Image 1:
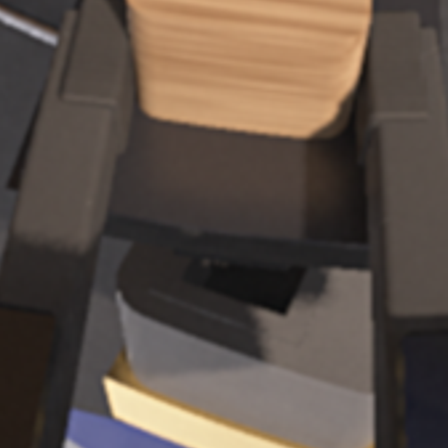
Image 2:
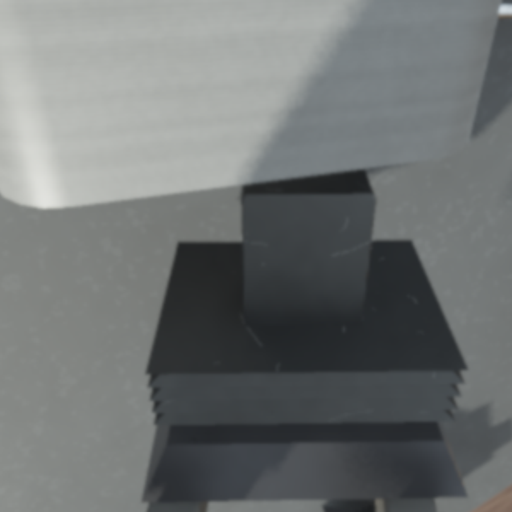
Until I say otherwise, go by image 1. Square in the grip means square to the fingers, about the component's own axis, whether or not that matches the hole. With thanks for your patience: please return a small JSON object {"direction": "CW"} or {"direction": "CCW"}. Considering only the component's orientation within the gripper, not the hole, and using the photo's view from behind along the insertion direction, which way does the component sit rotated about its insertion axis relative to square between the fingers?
{"direction": "CW"}
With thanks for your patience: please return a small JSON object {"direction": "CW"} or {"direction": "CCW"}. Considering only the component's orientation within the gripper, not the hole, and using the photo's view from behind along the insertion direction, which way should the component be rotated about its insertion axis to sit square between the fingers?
{"direction": "CCW"}
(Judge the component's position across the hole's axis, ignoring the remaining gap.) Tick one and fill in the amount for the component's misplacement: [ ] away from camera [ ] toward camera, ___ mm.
Away from camera, 3 mm
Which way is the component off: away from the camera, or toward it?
away
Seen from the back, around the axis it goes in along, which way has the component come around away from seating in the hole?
Counterclockwise
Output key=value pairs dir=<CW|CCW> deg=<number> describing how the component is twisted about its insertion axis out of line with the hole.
dir=CCW deg=14
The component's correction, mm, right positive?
3 mm
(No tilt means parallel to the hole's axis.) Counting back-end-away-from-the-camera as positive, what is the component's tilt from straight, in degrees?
-3 degrees
